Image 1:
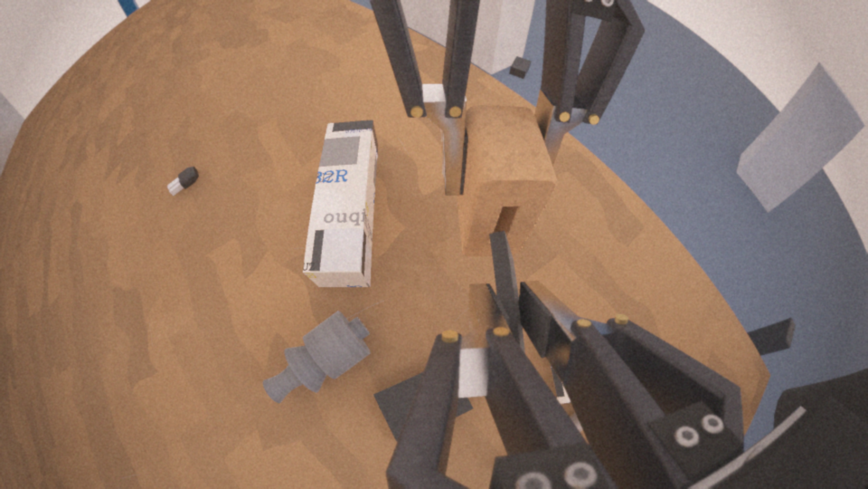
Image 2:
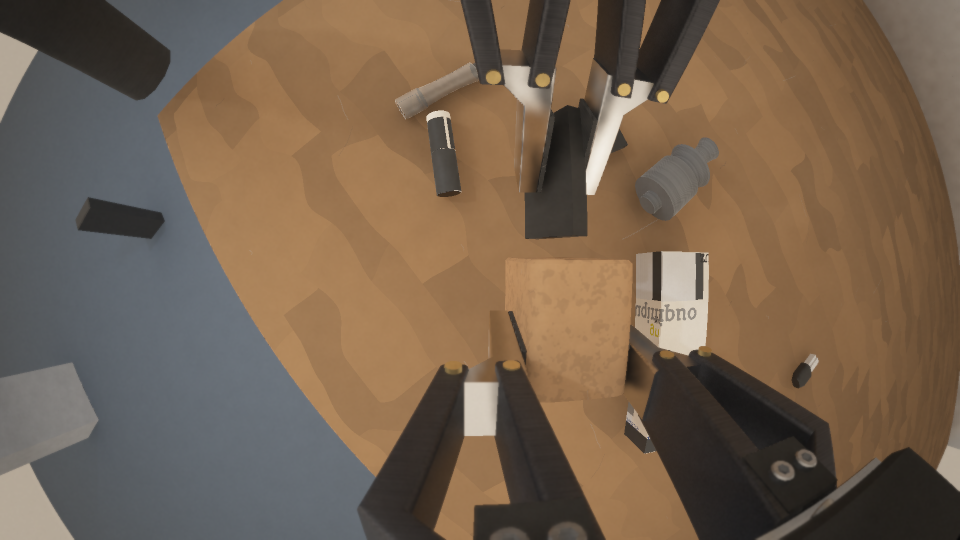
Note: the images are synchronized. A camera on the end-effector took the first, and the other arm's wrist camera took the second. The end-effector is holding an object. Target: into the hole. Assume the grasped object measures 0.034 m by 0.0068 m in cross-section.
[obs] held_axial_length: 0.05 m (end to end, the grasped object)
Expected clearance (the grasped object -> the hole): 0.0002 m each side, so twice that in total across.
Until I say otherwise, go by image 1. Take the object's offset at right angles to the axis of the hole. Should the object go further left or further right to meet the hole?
right

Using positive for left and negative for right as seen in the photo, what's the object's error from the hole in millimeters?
+1.6 mm

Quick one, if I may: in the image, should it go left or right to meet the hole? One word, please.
right

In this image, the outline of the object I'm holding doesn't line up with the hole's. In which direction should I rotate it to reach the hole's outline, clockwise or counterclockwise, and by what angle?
Clockwise, 20.4°.

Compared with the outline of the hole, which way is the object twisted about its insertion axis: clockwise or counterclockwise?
It's twisted counterclockwise.

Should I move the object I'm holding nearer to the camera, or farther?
I should move it nearer.

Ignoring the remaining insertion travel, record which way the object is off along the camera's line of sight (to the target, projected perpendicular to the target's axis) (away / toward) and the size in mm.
Away, 4.9 mm

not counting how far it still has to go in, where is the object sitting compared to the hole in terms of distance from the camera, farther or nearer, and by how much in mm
farther, 4.9 mm

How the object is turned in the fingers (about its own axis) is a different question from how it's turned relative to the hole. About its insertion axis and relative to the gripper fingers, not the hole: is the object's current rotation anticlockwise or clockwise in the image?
anticlockwise

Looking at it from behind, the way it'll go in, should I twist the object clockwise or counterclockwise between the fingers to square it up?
clockwise
